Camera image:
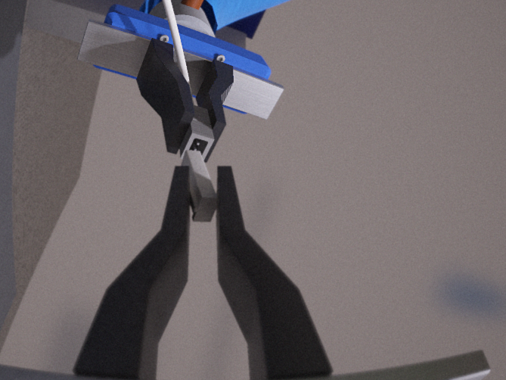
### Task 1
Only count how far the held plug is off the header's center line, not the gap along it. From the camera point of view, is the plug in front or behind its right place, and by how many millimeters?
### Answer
In front, 7 mm
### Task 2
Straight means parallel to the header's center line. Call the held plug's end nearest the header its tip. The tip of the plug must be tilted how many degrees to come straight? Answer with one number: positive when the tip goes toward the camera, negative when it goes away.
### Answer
-3°
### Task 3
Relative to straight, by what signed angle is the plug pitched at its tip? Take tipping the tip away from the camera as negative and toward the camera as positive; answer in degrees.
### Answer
+3°
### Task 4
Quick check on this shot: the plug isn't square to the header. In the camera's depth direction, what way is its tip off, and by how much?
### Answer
Toward the camera, 3°
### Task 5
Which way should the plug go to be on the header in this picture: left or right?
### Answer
right
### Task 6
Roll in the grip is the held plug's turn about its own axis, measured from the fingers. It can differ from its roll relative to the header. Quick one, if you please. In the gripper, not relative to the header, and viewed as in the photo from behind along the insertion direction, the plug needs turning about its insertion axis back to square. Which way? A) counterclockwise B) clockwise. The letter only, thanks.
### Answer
A
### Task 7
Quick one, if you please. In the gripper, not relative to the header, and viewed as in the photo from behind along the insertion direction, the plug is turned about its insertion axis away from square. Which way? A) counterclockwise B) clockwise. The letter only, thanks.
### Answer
B
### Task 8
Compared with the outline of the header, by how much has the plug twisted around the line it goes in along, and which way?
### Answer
Anticlockwise, 7°.
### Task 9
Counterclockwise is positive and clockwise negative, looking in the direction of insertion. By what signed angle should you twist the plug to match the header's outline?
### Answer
-7°
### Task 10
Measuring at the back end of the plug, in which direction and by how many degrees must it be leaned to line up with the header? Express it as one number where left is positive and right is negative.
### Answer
+7°
